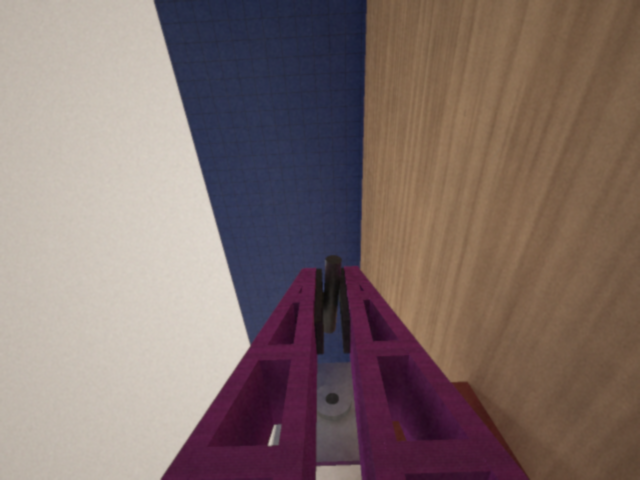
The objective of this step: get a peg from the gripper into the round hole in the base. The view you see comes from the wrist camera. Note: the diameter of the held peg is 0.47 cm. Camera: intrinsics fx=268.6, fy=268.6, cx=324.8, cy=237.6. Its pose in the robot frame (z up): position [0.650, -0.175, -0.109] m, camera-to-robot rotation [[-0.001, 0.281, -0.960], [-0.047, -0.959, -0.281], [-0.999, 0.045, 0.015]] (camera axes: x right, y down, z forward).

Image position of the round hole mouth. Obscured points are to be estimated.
x=332, y=398

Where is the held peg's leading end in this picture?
x=328, y=328

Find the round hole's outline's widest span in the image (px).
14

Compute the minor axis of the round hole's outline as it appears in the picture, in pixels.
12

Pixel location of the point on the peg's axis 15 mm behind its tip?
x=331, y=293

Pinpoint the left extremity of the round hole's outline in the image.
x=325, y=398

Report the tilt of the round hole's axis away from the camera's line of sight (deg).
43

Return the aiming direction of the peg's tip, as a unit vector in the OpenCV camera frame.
[-0.05, 0.87, 0.48]

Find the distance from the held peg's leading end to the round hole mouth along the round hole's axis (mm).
28.5

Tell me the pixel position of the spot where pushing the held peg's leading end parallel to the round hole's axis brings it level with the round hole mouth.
x=332, y=395

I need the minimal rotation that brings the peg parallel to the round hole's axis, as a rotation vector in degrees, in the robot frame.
[5, 0, 13]

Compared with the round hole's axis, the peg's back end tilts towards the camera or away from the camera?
Towards

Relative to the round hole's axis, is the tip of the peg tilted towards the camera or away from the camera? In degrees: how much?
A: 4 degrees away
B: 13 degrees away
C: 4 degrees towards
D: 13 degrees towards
B

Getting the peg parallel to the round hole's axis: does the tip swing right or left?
Right

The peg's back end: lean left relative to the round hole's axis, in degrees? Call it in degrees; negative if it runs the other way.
-5

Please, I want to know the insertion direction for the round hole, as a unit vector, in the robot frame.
[0.00, -1.00, 0.00]

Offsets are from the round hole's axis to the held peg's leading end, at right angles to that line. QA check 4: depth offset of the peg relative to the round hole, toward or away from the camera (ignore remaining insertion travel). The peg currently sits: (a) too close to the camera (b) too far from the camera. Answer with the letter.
b

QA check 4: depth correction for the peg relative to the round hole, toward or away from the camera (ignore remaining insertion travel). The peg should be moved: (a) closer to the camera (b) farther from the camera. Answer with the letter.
a
